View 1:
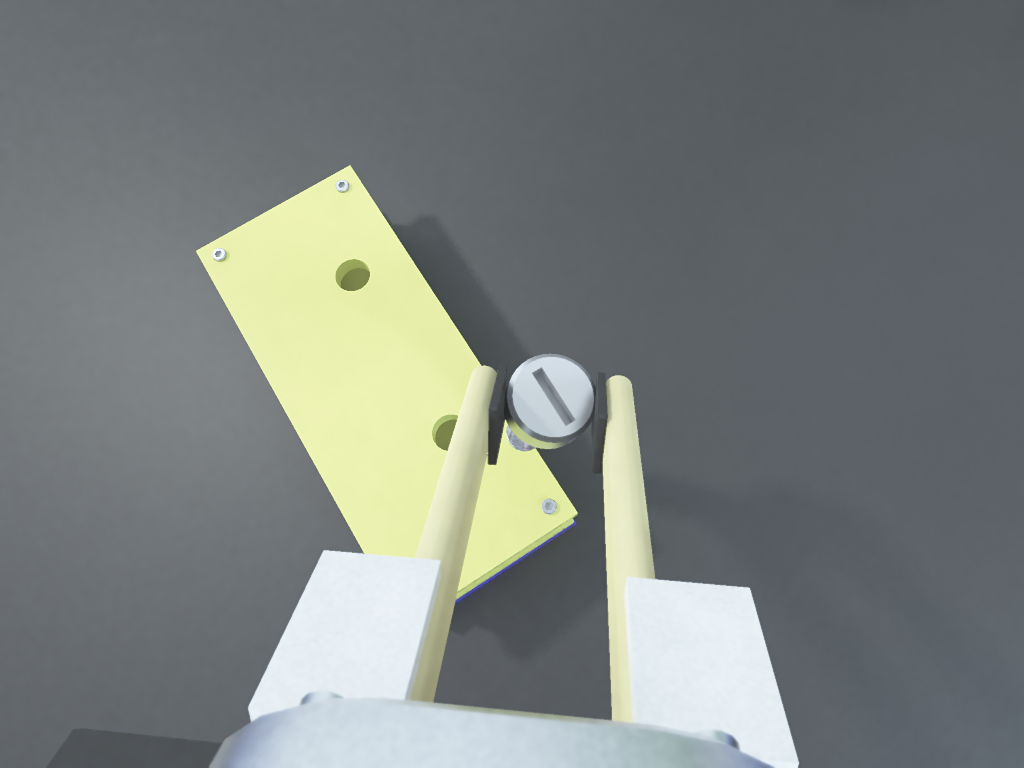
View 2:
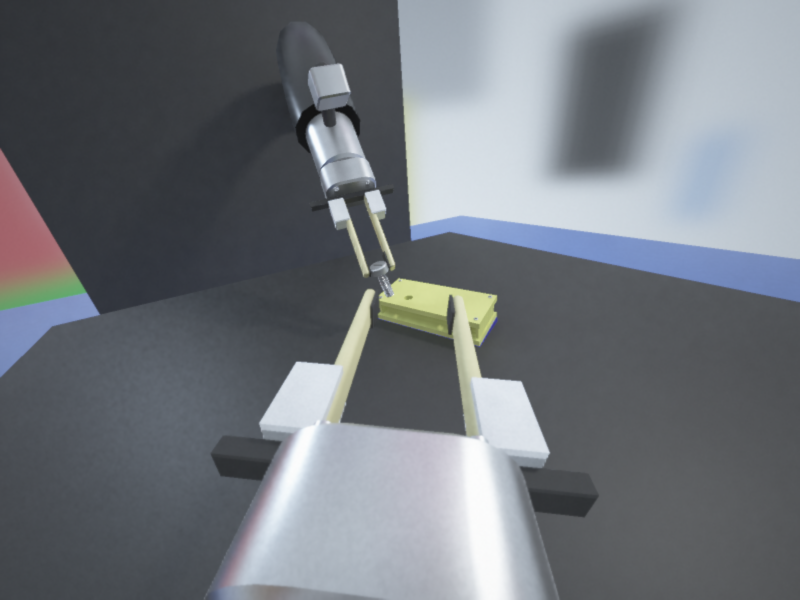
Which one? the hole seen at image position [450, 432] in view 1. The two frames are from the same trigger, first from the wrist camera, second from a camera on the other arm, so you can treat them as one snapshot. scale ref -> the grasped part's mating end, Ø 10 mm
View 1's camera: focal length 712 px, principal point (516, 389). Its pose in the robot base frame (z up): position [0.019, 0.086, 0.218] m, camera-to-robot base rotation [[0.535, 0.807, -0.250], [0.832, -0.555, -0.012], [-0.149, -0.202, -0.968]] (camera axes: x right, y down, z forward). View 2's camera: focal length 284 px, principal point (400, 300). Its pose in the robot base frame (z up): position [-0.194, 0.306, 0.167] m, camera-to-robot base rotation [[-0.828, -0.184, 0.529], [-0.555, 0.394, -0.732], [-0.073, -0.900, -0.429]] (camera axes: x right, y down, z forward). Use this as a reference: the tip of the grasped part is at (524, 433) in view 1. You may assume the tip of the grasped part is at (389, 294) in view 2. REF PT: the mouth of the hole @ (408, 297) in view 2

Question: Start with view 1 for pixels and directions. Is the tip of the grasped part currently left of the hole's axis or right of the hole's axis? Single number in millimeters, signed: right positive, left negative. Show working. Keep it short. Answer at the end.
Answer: Tip at (524, 433), hole at (450, 432)
Gap along the axis ≈ 10.4 mm
Pushed straight in, it lands at (525, 441)
Its miss has a component of 74.8 px right
Scale that way ≈ 3.66 px/mm
Offset = 74.8 / 3.66 = 20.4 mm
Answer: 20.4
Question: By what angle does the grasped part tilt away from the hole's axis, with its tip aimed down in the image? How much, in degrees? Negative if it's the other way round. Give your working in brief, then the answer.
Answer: Tip at (524, 433)
30 mm back along its center line: (545, 406)
If it were straight, that would be at (521, 403)
The difference has a component of 3.0 px down in the image
At about 4.45 px/mm, that's 3.0 / 4.45 = 0.7 mm
Its tail end leans asin(0.7 / 30) = 1° that way, so its tip points up in the image
Answer: -1
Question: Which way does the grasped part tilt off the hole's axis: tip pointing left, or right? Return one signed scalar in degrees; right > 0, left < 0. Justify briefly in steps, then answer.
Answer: Tip at (524, 433)
30 mm back along its center line: (545, 406)
If it were straight, that would be at (521, 403)
The difference has a component of 24.5 px right
At about 4.6 px/mm, that's 24.5 / 4.6 = 5.3 mm
Its tail end leans asin(5.3 / 30) = 10° that way, so its tip points left
Answer: -10
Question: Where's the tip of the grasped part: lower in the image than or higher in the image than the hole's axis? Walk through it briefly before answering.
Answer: Tip at (524, 433), hole at (450, 432)
Gap along the axis ≈ 10.4 mm
Pushed straight in, it lands at (525, 441)
Its miss has a component of 9.3 px down in the image
Scale that way ≈ 3.59 px/mm
Offset = 9.3 / 3.59 = 2.6 mm
Answer: lower
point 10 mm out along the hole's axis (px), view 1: (445, 424)
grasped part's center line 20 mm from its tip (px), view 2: (383, 280)
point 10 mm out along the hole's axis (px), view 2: (407, 290)
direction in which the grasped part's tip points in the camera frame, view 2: [0.31, 0.78, 0.55]
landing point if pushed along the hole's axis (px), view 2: (391, 302)
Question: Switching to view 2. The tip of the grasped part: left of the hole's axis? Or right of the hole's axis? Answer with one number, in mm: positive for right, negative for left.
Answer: -20.1
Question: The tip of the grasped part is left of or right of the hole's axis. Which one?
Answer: left
